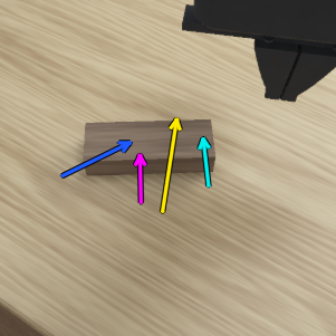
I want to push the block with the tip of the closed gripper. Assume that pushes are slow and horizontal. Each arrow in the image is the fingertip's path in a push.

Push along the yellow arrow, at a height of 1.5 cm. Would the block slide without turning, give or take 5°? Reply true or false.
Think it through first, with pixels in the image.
The push goes from [162, 211] to [176, 119].
In the image, it goes mostly up.
The center of mass is at [149, 147].
The push's line passes right of the center of mass.
Pushing up, right of the center of mass, turns it counterclockwise.
Answer: false
